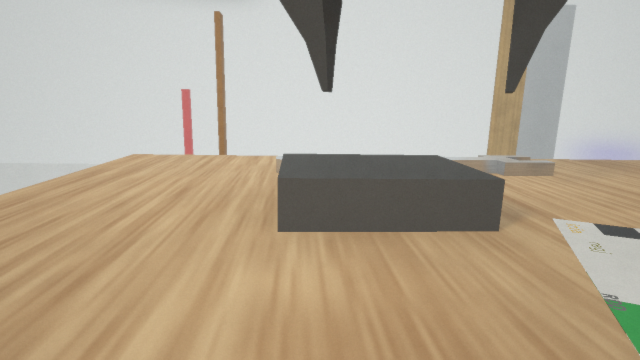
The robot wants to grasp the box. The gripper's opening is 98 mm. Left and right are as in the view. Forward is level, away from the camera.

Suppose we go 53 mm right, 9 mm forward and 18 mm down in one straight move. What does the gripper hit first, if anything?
Nothing
